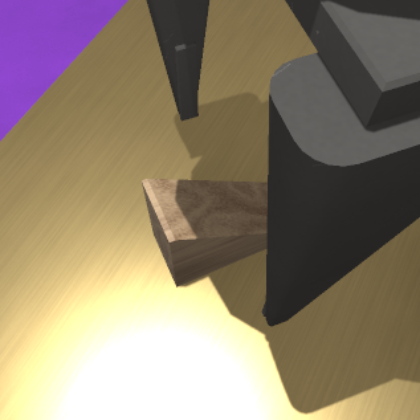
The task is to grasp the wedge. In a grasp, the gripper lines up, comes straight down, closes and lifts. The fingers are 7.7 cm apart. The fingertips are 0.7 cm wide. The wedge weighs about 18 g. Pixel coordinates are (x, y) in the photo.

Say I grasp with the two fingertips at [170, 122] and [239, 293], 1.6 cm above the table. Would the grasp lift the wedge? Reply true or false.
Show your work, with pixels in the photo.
Way in: clear.
The fingers overlap it by 1.6 cm from their tips.
Width at the pads: 2.3 cm
Once gripped, the pads press on it head-on.
Weight: about 18 g
Center of mass: [209, 225], 0.1 cm horizontally from the middle of where it's gripped
The pads can hold that.
Answer: true
